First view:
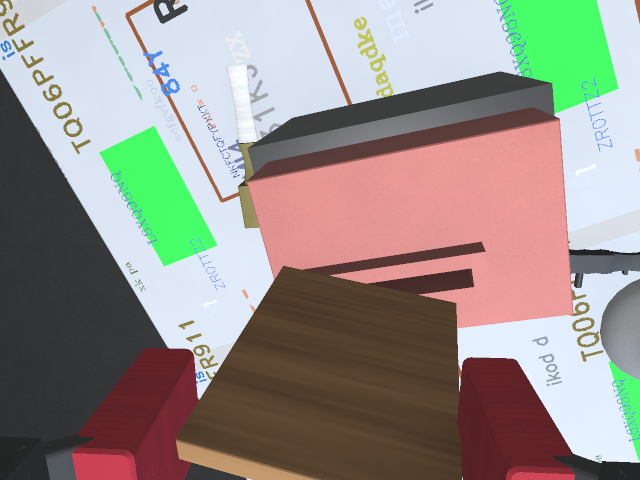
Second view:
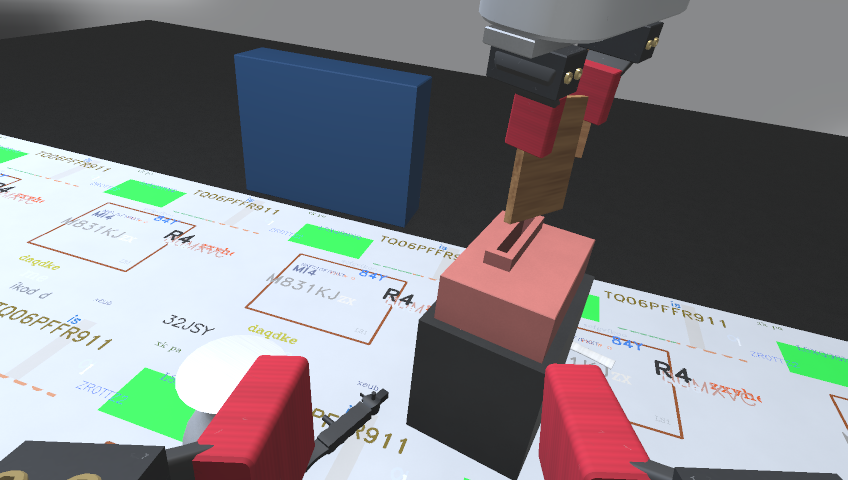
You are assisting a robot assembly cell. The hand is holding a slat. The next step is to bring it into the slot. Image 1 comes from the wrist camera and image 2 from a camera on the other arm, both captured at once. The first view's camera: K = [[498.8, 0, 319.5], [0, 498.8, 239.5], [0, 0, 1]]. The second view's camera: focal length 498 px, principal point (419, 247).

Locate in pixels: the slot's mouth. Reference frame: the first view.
(387, 289)
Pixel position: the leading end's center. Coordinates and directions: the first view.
(366, 290)
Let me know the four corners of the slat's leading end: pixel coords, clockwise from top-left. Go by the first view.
(283, 265), (456, 302), (452, 316), (282, 279)
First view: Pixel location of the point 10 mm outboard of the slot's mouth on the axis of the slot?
(387, 306)
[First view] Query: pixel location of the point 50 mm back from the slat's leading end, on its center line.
(326, 431)
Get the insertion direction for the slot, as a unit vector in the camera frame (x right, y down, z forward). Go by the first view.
[0.14, -0.36, 0.92]
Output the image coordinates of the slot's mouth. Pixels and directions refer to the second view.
(517, 232)
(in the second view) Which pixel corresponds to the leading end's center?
(534, 215)
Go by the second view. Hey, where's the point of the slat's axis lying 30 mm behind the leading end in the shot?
(545, 160)
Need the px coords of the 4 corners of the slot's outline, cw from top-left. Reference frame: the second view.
(525, 214), (535, 217), (506, 253), (496, 249)
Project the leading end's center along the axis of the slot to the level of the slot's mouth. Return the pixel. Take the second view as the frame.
(530, 232)
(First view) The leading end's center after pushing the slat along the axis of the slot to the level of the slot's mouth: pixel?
(368, 273)
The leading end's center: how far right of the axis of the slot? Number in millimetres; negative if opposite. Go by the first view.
-5.8
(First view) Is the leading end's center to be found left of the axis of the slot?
yes
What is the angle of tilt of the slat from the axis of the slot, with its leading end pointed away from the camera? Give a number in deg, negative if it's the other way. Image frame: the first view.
-4.2
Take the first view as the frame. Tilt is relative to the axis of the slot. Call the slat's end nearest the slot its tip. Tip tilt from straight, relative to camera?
4.2° toward the camera.
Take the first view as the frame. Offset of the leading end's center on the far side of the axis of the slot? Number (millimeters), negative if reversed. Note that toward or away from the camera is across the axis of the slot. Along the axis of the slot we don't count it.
-4.8
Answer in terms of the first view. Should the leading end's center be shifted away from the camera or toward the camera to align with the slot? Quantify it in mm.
away, 4.8 mm
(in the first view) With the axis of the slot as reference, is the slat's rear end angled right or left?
left
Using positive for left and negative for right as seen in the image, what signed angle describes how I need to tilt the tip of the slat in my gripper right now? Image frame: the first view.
4.8°
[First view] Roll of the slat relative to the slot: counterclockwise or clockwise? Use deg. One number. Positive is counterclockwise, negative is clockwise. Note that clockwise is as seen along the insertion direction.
-20.4
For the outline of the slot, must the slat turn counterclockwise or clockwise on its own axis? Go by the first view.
counterclockwise
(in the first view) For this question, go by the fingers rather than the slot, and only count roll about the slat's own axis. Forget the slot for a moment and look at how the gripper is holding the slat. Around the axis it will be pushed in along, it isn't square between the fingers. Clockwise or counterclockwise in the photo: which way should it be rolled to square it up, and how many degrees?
counterclockwise, 7.1 degrees
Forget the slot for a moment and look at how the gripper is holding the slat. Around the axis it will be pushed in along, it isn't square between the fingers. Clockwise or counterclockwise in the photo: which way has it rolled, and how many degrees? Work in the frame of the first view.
clockwise, 7.1 degrees
